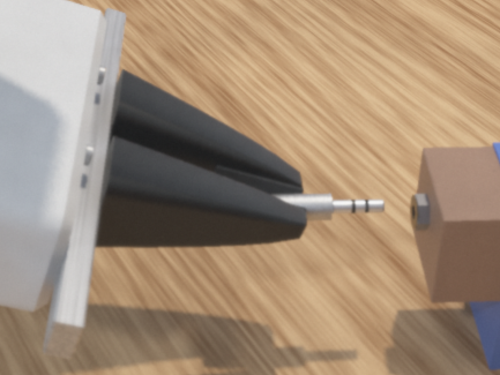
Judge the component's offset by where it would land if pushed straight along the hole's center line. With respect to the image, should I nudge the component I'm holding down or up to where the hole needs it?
down

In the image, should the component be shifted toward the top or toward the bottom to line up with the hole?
Toward the bottom
